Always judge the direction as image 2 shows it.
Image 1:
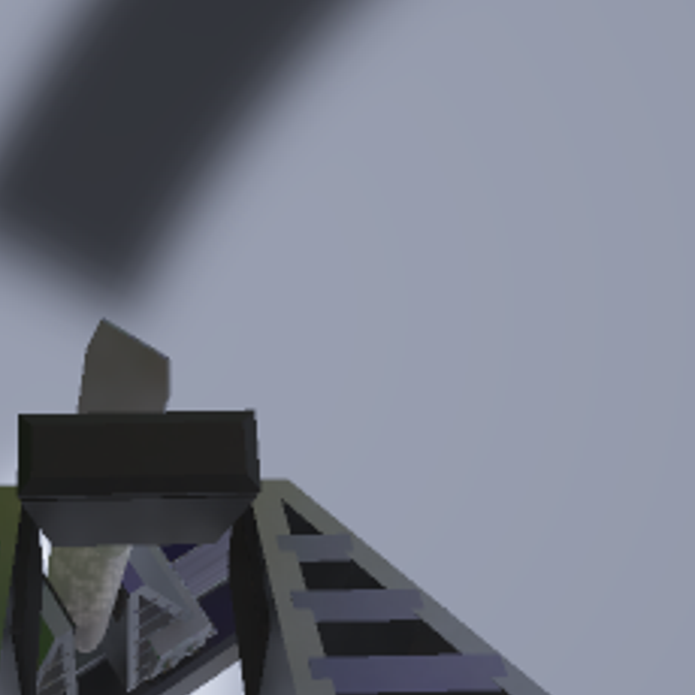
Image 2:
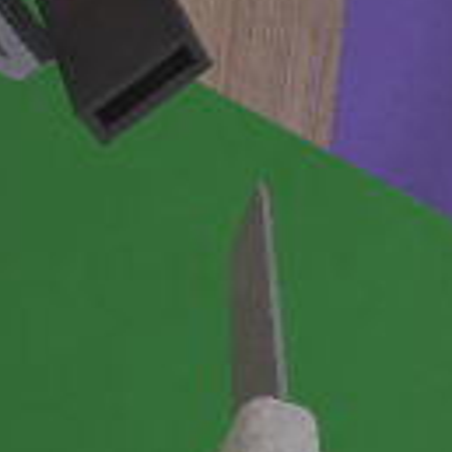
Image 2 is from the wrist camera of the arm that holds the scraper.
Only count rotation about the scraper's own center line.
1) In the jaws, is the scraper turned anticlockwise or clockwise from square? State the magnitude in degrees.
clockwise, 23.0°
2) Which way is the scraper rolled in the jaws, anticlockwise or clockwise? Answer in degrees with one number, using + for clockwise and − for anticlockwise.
23.0
